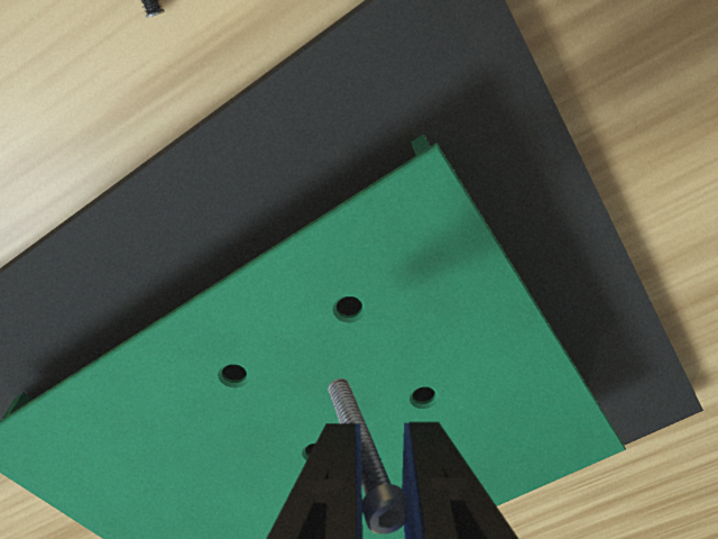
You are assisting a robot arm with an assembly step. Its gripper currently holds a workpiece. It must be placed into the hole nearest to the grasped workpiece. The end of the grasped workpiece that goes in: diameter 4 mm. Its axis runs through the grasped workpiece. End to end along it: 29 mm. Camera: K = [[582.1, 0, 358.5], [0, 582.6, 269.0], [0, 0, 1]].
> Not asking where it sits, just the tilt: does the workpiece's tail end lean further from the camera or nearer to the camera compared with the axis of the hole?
nearer

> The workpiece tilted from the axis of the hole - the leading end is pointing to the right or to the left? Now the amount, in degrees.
12.4° left

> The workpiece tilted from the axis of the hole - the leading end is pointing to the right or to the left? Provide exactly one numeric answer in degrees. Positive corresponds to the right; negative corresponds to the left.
-12.4

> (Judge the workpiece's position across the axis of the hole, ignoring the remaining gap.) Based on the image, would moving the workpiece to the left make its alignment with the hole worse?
Yes

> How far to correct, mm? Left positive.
-2.7 mm

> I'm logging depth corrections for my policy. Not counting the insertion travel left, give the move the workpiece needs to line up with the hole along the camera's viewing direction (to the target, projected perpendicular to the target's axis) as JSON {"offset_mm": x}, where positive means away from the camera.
{"offset_mm": -2.1}

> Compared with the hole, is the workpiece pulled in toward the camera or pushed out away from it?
Pushed out
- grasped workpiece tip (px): (338, 386)
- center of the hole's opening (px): (349, 309)
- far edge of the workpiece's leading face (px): (339, 395)
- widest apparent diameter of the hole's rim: 27 px
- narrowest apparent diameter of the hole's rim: 22 px
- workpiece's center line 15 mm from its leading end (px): (361, 444)
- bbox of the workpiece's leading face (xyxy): [327, 377, 349, 395]
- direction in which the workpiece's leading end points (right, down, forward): [-0.26, -0.42, 0.87]
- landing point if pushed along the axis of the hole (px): (336, 318)
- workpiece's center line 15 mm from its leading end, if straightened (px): (340, 454)
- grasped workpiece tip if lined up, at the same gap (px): (353, 376)
